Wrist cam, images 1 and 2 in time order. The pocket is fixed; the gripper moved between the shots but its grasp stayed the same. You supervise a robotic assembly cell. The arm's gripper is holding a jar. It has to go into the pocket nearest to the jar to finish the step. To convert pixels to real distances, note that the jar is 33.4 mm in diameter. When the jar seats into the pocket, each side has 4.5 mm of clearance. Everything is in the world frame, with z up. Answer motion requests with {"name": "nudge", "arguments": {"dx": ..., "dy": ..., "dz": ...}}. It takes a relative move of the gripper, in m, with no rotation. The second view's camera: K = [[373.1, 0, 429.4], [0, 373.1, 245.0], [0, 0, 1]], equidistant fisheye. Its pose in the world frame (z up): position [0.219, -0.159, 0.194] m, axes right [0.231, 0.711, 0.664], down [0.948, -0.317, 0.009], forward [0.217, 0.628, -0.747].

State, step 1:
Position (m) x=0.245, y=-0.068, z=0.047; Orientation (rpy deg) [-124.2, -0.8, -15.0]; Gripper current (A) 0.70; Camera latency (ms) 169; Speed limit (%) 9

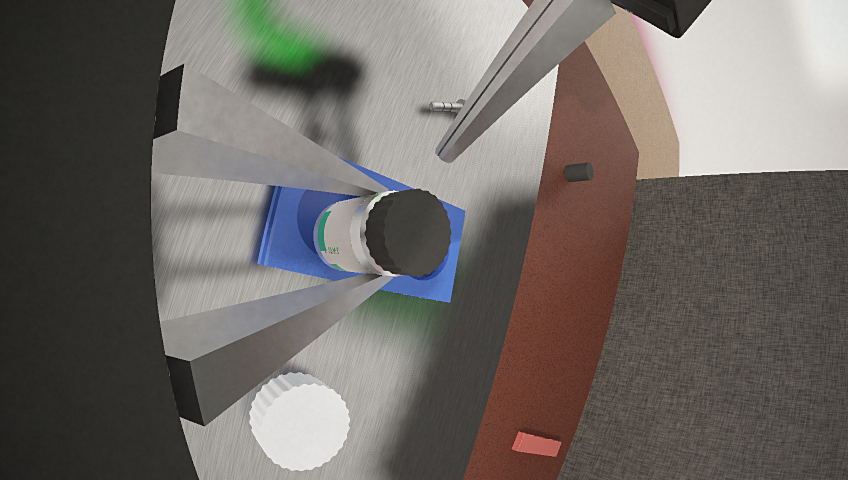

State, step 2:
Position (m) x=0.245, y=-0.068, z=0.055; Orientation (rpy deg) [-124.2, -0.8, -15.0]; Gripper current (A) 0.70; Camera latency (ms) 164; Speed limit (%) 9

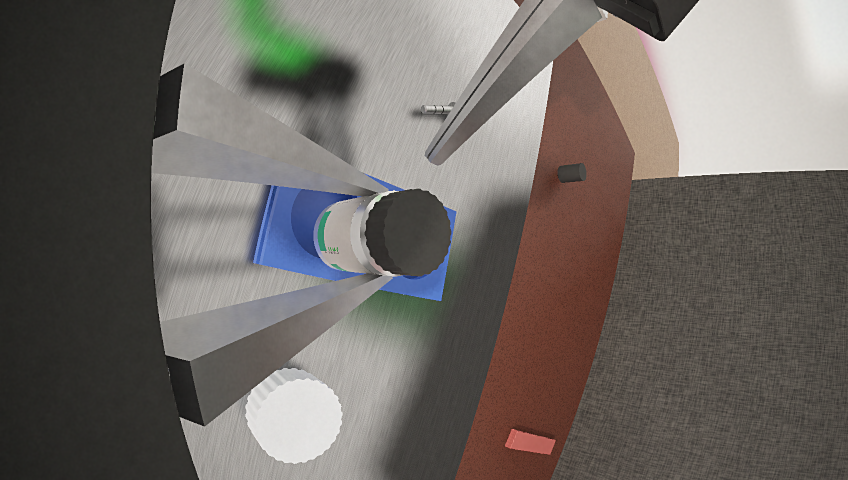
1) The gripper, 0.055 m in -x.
{"name": "nudge", "arguments": {"dx": -0.055, "dy": 0.000, "dz": 0.000}}
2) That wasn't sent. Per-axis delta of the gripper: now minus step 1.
x=0.000, y=0.000, z=0.008
